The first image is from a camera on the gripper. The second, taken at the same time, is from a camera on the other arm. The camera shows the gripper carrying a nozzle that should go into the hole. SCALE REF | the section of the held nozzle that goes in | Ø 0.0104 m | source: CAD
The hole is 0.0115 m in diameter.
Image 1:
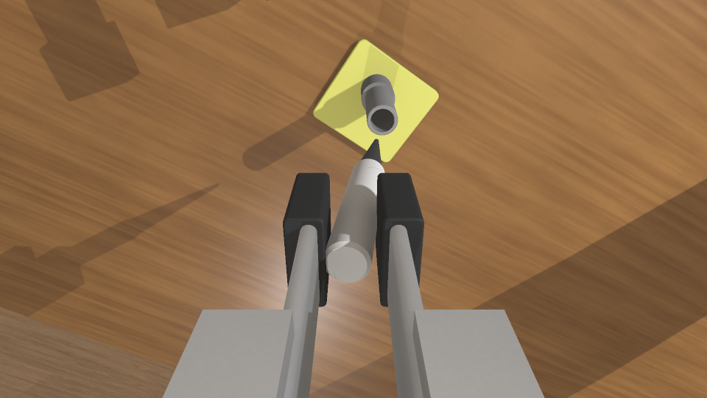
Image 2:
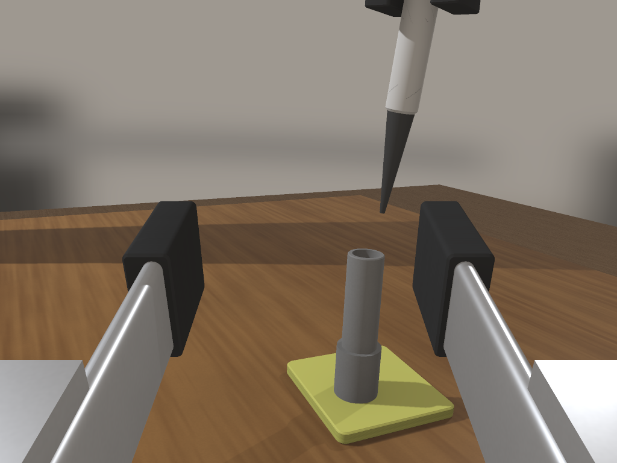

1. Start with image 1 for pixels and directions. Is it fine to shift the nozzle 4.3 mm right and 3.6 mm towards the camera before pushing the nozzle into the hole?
No. Tilt the nozzle's back end 6° right and 3° away from the camera, pivoting on its leading end. Then make that move, and push it straight in.
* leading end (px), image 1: (376, 141)
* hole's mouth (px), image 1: (382, 120)
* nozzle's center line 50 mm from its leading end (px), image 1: (366, 183)
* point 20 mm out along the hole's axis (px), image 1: (385, 133)
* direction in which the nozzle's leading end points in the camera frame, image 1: [0.12, -0.42, 0.90]
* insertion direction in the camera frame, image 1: [0.00, -0.45, 0.89]
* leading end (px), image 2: (382, 212)
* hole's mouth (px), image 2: (366, 253)
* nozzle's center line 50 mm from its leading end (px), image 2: (406, 84)
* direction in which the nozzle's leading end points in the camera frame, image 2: [-0.13, 0.93, 0.34]
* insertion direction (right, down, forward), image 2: [-0.05, 0.97, 0.26]
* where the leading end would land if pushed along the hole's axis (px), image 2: (378, 252)
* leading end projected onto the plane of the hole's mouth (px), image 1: (374, 129)
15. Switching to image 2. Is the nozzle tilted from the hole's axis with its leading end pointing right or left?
left
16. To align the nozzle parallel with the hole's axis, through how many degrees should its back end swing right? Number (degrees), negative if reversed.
-5
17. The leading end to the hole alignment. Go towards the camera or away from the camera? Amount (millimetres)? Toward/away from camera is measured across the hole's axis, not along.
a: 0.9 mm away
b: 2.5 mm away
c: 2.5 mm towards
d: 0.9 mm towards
c
